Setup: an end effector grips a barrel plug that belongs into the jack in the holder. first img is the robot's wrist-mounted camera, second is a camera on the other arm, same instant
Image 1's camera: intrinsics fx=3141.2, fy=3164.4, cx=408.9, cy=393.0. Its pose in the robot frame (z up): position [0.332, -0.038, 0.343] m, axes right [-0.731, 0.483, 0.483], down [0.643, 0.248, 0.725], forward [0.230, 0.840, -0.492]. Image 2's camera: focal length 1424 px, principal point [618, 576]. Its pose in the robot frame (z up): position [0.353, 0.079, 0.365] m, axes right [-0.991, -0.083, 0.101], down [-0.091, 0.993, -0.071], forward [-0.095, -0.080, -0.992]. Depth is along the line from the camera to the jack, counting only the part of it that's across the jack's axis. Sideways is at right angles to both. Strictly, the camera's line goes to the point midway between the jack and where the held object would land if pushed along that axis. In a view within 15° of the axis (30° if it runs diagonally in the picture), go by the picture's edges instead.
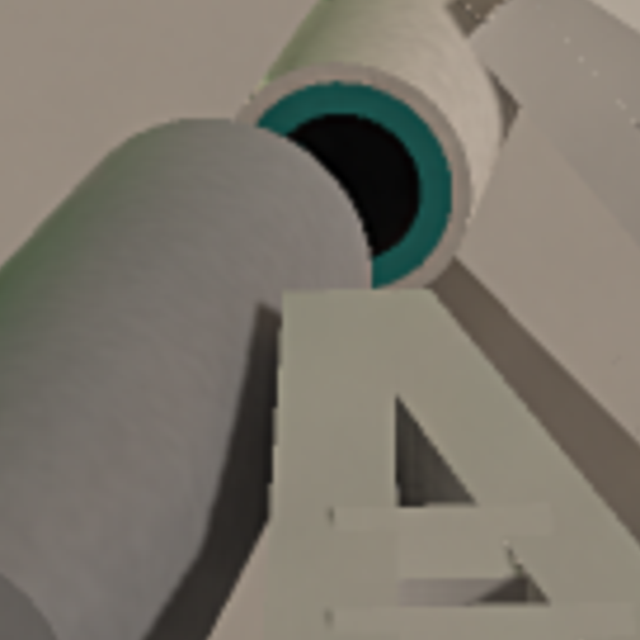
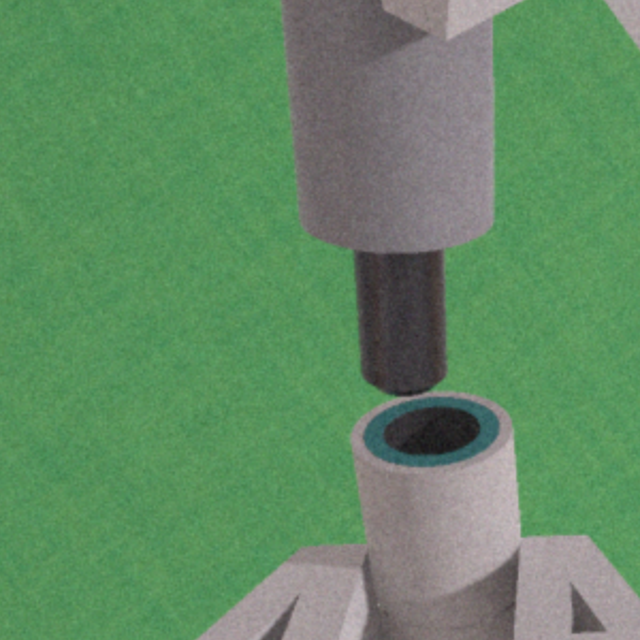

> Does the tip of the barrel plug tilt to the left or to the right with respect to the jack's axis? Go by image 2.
Left

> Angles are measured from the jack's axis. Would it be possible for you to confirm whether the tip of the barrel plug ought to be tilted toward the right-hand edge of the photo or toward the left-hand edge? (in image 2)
It ought to be tilted toward the right-hand edge.

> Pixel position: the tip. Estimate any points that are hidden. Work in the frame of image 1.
[269, 196]

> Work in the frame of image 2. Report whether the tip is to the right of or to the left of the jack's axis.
Left

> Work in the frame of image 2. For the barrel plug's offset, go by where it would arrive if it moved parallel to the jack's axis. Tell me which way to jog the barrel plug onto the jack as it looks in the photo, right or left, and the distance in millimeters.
Right, 1.3 millimeters

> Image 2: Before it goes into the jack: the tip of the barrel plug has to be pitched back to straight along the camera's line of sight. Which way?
Away from the lens

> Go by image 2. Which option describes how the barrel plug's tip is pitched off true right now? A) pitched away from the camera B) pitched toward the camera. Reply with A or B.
B

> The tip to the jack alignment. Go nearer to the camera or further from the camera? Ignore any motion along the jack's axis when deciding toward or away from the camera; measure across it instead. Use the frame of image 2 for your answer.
Nearer

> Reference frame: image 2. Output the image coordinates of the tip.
[404, 383]

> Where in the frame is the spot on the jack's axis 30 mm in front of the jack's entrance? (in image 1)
[171, 498]

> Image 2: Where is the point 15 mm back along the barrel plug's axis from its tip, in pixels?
[394, 149]

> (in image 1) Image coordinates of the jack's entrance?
[344, 187]

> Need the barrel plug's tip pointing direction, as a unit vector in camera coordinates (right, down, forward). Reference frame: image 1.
[0.14, -0.31, 0.94]

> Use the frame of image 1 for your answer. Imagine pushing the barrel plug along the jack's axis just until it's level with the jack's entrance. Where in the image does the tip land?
[281, 177]

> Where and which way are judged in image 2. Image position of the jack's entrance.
[431, 430]

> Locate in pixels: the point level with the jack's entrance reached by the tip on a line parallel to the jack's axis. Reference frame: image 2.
[409, 416]
